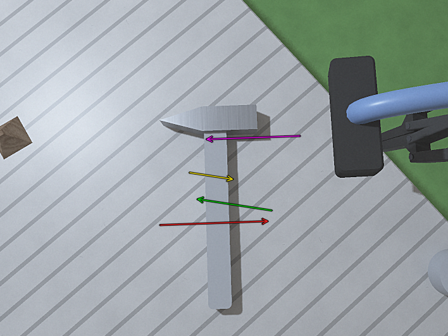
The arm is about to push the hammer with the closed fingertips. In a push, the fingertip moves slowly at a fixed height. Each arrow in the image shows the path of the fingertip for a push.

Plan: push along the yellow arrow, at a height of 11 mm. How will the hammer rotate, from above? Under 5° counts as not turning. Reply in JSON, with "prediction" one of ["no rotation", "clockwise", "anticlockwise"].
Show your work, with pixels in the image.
The push goes from [189, 172] to [232, 179].
In the image, it goes mostly right.
The center of mass is at [218, 131].
The push's line passes below the center of mass.
Pushing right, below the center of mass, turns it counterclockwise.
Answer: {"prediction": "anticlockwise"}
